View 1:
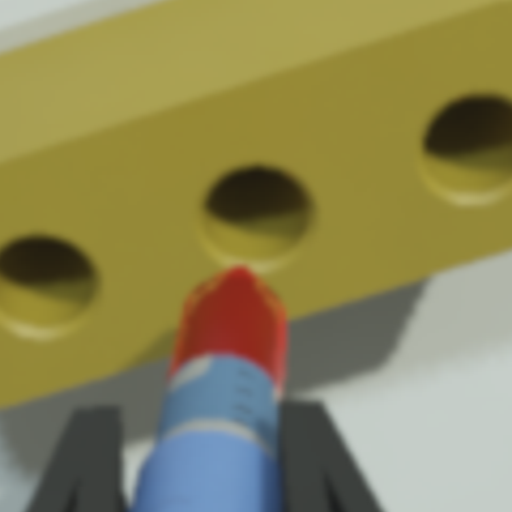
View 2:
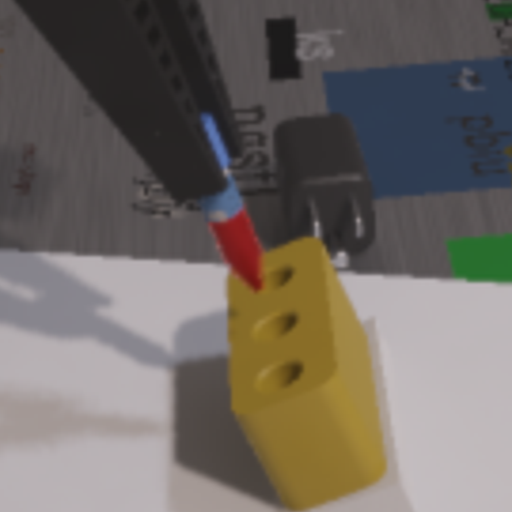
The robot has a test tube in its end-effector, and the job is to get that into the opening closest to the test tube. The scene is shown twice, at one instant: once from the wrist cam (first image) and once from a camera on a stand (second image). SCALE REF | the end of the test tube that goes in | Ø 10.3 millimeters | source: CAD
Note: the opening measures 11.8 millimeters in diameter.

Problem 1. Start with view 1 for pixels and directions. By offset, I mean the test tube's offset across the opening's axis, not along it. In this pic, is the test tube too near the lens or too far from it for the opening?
Too far

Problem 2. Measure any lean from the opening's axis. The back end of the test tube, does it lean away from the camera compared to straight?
No

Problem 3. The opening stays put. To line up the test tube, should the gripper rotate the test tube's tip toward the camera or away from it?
Rotate the tip 2° toward the camera.

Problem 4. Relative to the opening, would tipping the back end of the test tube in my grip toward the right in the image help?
Yes

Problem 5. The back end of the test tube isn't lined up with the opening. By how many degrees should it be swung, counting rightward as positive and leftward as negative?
+6°

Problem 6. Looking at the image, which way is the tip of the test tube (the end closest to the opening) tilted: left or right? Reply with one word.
right

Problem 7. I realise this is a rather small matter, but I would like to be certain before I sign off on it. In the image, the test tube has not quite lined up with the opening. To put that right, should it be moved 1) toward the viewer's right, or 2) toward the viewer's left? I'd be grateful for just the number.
1

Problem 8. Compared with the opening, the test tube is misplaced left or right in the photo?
Left
